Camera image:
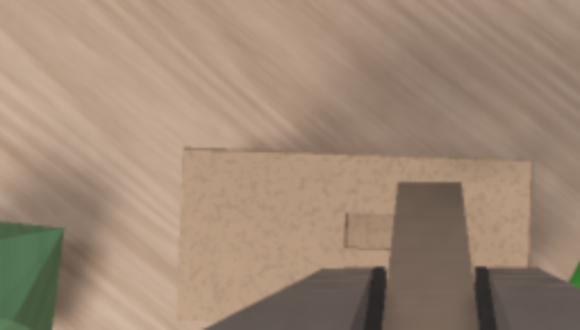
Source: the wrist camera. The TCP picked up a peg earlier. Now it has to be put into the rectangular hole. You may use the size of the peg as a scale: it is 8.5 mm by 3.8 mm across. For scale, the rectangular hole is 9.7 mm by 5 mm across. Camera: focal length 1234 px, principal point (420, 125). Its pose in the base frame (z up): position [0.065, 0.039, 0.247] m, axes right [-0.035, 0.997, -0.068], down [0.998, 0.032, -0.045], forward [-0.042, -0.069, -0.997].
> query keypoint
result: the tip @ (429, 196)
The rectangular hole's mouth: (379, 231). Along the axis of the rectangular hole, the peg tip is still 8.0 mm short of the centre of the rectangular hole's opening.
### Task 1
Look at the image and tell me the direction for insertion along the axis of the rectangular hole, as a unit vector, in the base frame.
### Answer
[0.00, 0.00, -1.00]

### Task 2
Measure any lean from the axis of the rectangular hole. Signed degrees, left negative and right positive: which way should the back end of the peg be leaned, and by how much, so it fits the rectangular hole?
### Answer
-3°

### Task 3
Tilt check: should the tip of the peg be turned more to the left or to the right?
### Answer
right

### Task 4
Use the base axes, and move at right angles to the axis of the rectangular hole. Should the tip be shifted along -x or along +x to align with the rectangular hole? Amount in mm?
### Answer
5.3 mm +x

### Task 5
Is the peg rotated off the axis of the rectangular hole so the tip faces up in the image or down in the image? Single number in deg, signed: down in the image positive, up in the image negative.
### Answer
-13

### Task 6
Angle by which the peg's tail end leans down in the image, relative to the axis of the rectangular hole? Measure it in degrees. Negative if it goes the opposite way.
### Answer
13

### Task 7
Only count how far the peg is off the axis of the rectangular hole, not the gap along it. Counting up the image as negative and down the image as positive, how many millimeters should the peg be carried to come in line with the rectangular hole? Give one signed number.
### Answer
+5.0 mm

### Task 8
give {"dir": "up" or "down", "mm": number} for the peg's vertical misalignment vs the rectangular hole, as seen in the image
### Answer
{"dir": "up", "mm": 5.0}

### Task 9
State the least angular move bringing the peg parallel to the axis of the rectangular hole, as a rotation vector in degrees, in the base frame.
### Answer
[4, -13, 0]

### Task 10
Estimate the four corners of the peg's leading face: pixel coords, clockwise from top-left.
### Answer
(397, 182), (461, 181), (461, 209), (397, 210)

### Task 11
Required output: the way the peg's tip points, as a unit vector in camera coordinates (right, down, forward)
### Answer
[0.01, -0.18, 0.98]

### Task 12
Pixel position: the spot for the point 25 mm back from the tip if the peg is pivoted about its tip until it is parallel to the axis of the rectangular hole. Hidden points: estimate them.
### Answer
(416, 198)

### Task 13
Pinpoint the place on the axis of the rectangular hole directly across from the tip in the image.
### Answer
(373, 233)

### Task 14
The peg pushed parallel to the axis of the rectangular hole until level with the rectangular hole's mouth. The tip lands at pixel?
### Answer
(433, 195)

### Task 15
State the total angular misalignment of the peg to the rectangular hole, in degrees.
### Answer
13
